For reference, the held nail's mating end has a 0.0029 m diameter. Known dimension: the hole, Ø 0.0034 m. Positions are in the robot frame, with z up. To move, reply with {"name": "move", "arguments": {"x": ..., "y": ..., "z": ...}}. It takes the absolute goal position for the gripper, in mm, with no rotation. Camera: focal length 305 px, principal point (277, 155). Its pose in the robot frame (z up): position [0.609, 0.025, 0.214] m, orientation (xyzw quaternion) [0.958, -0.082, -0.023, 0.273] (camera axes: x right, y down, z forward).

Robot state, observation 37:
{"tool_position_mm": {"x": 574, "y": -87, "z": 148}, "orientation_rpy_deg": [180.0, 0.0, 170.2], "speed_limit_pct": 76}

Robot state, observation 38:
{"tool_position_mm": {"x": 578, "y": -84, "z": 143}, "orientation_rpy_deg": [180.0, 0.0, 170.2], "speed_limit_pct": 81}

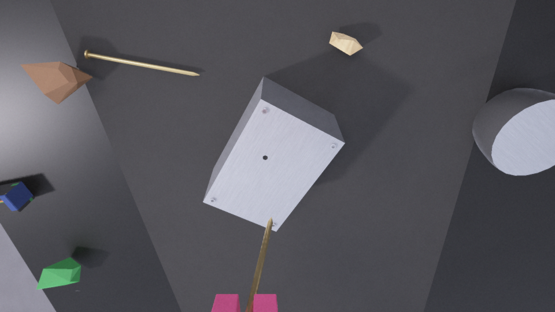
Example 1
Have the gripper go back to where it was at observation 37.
{"name": "move", "arguments": {"x": 574, "y": -87, "z": 148}}
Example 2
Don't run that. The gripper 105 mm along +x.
{"name": "move", "arguments": {"x": 683, "y": -84, "z": 143}}
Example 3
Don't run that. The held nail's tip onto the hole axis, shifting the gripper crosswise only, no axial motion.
{"name": "move", "arguments": {"x": 574, "y": -79, "z": 143}}
